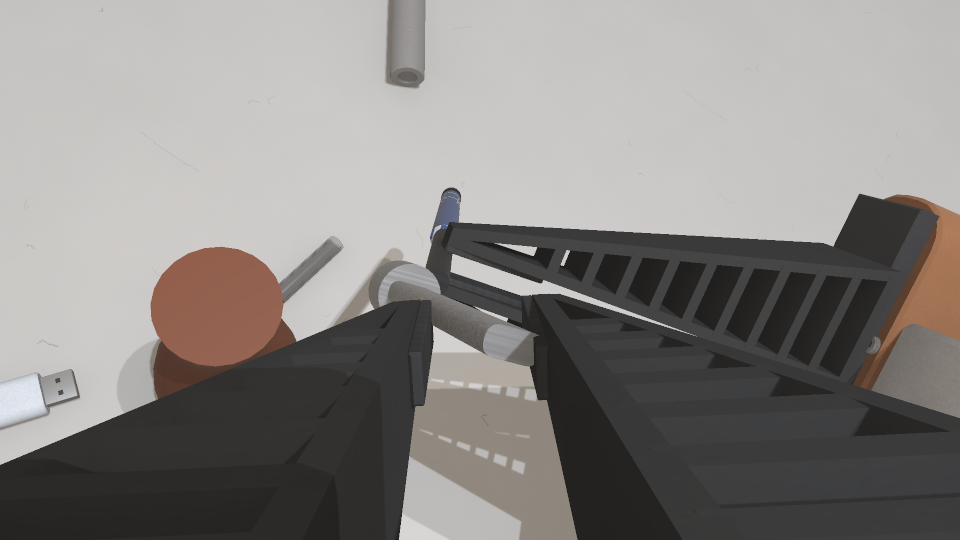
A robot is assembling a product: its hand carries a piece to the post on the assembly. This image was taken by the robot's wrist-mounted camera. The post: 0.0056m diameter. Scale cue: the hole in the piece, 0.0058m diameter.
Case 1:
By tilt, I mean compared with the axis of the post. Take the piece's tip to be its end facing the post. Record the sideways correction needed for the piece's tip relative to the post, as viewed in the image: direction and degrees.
Right, 19°
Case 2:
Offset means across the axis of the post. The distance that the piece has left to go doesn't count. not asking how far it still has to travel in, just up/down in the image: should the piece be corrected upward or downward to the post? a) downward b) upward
b
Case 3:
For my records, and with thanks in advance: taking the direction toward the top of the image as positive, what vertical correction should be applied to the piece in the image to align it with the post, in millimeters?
+0.8 mm
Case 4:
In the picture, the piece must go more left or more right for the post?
More right
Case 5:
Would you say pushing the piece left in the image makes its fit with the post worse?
Yes
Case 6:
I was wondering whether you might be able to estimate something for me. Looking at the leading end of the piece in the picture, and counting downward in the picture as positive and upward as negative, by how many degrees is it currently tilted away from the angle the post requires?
+7°
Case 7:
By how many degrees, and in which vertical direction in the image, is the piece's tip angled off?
7° down
